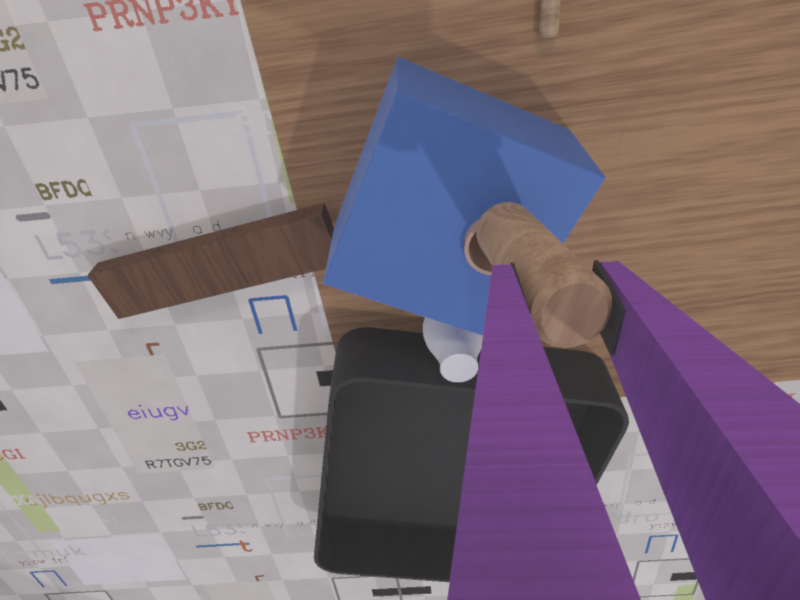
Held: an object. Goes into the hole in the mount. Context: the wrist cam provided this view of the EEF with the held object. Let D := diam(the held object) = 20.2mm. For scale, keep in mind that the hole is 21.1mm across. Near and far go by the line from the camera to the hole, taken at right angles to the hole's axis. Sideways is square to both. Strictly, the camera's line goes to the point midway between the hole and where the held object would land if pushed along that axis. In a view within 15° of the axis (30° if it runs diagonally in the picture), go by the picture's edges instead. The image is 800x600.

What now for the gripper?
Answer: Swing the object's rear end 8° left and 8° away from the camera, pivoting on its tip. Shift the object 3.9 mm left and 8.6 mm away from the camera. Then slide it straight in.
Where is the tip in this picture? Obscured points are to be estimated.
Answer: (503, 229)
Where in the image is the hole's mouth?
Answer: (497, 247)
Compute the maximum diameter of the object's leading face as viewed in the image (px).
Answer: 47
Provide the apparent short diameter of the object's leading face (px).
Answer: 42
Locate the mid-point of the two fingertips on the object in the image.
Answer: (550, 282)
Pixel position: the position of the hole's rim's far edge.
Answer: (504, 270)
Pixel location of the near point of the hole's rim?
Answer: (490, 223)
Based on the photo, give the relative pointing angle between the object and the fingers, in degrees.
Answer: 12
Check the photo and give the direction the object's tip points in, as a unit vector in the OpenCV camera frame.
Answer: [-0.08, -0.41, 0.91]
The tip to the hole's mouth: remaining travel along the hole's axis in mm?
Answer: 3.7 mm
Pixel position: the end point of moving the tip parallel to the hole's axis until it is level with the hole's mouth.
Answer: (502, 224)
